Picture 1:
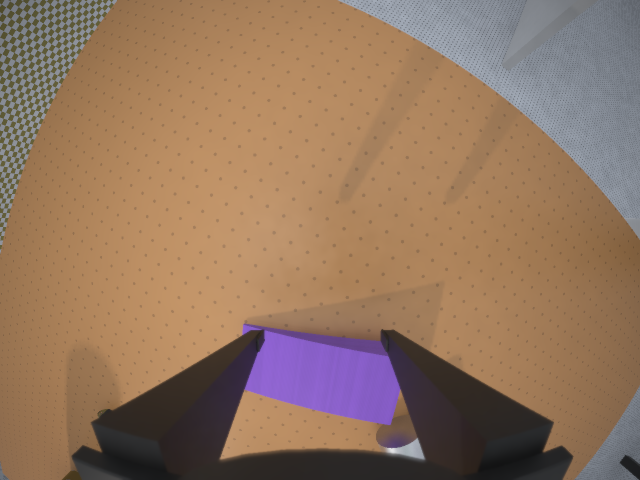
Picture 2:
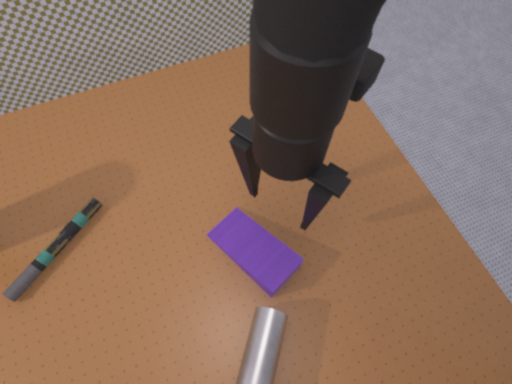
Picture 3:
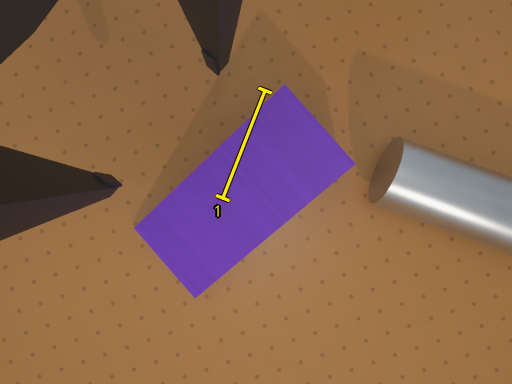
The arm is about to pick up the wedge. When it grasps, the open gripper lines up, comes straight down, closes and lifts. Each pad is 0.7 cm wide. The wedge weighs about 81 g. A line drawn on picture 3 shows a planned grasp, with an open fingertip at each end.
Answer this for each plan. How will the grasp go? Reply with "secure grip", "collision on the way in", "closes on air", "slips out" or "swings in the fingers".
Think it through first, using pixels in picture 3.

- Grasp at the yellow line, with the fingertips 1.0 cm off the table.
Open fingertips: [222, 198] and [265, 90]
Way in: a finger hits the wedge at [227, 200].
Answer: collision on the way in
